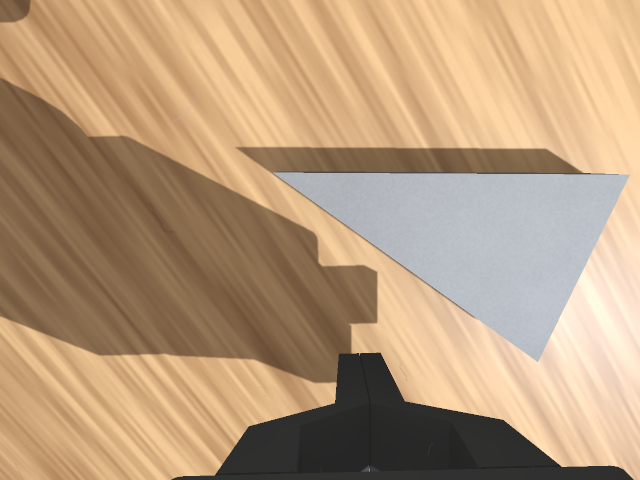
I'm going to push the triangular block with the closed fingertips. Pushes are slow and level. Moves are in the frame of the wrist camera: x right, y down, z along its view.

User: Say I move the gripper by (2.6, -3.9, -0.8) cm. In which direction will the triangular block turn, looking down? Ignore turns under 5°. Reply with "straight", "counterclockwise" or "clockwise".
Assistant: straight

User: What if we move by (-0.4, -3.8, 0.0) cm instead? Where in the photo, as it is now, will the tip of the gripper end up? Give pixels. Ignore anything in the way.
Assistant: (344, 253)
